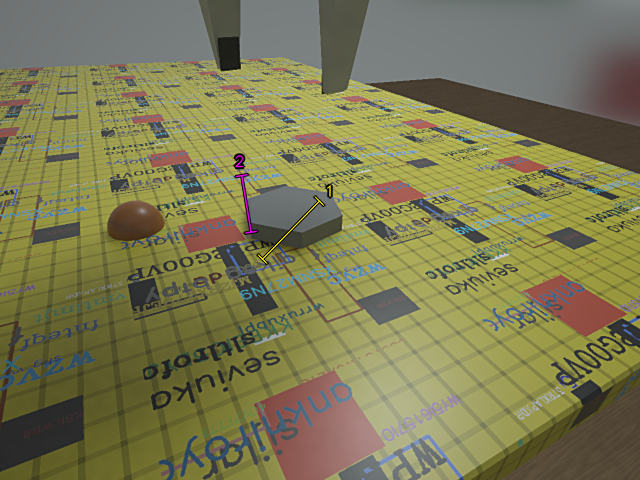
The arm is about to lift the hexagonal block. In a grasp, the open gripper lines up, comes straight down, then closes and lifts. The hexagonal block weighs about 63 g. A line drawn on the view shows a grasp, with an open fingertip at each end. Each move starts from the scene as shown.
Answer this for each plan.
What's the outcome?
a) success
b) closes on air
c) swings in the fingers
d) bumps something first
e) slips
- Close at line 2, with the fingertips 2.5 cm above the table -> b
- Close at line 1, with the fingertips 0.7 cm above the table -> d
